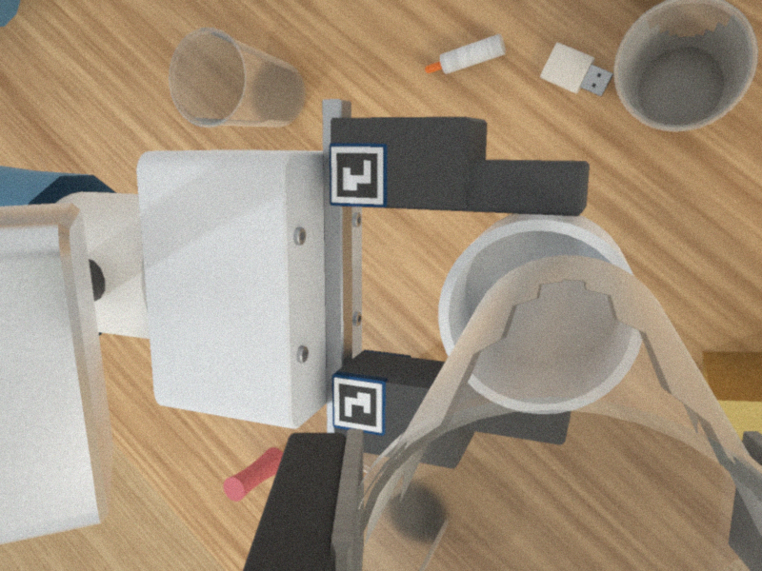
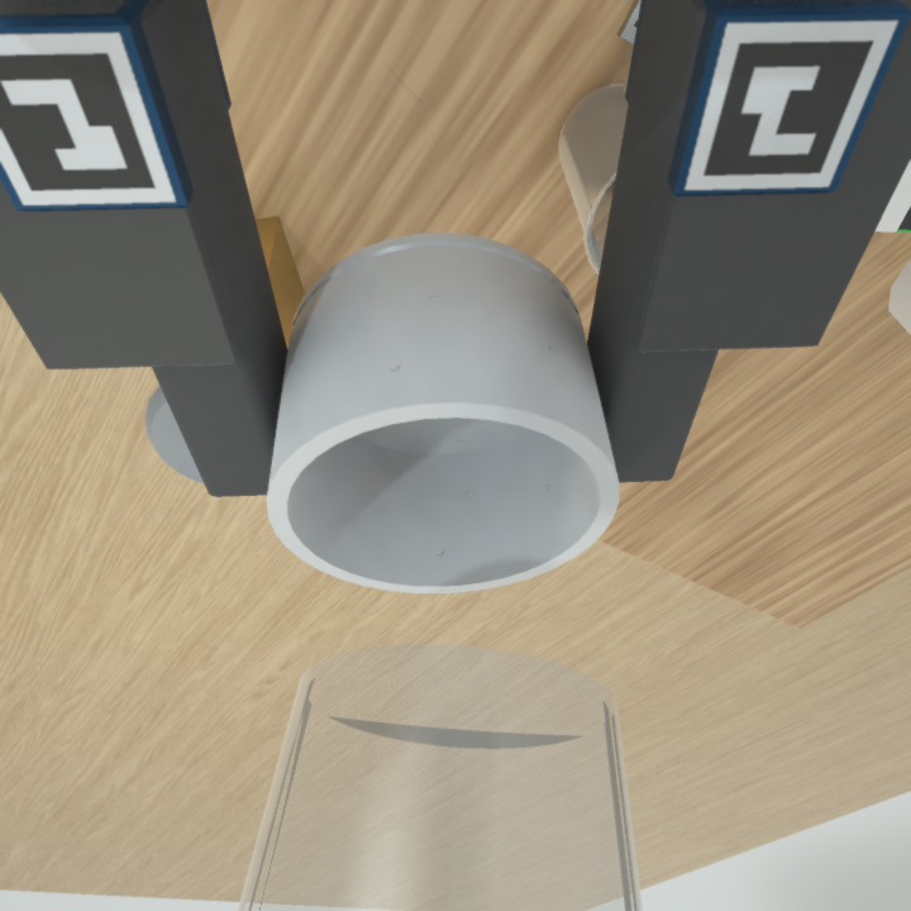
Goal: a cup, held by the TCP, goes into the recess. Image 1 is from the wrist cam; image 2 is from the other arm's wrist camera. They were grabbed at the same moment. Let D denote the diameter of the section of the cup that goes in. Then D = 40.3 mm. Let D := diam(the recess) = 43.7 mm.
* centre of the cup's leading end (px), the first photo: (566, 349)
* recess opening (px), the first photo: (537, 319)
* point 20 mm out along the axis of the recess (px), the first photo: (532, 343)
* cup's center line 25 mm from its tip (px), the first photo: (565, 408)
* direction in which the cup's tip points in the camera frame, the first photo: [0.26, -0.32, 0.91]
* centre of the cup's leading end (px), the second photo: (457, 702)
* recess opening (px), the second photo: (445, 517)
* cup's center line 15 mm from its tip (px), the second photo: (447, 834)
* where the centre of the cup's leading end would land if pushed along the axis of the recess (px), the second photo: (449, 541)
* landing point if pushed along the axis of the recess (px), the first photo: (566, 320)
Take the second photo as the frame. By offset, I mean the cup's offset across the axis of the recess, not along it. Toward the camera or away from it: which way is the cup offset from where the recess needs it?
Away
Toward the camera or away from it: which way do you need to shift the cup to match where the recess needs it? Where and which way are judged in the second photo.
Toward
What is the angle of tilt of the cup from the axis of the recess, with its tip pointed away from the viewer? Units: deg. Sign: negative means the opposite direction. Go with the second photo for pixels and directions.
0
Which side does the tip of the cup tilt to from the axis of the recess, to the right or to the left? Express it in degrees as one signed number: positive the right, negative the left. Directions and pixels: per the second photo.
+7
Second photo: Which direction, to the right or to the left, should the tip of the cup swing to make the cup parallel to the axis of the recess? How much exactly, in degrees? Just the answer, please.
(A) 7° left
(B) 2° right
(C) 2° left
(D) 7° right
A
